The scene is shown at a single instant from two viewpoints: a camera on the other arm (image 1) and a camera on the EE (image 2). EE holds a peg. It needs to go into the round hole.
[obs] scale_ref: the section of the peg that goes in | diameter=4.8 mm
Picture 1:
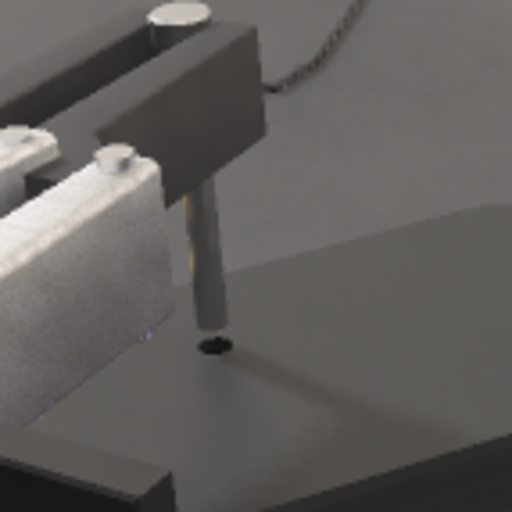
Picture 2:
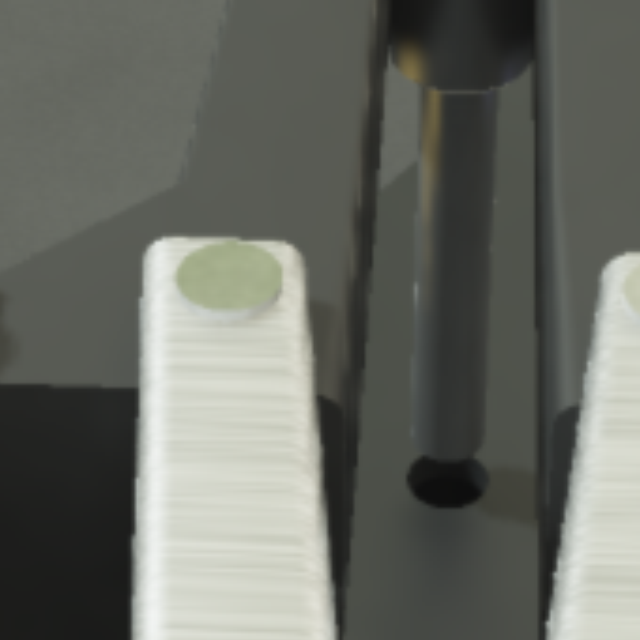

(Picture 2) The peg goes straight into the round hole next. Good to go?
Yes. It's lined up and straight, so slide it straight in.
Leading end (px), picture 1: (212, 323)
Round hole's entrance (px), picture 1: (215, 346)
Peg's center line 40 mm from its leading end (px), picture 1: (186, 70)
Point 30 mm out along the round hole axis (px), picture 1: (196, 160)
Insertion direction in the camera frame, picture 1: [0.09, 0.91, 0.40]
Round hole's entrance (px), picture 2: (447, 479)
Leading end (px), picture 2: (447, 435)
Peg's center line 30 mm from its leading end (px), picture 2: (460, 49)
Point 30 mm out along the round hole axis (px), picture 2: (460, 100)
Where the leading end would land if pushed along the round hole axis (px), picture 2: (446, 479)
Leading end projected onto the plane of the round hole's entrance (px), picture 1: (214, 345)
